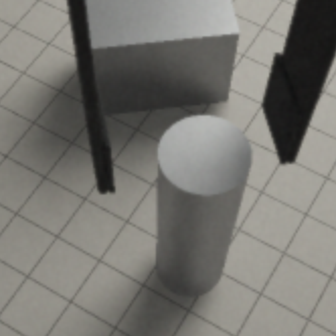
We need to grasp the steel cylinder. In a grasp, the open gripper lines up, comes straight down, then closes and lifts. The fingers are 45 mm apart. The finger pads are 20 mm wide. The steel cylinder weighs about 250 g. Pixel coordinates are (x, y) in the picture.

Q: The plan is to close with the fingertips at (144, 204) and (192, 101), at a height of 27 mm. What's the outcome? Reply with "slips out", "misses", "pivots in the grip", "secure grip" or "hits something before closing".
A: hits something before closing
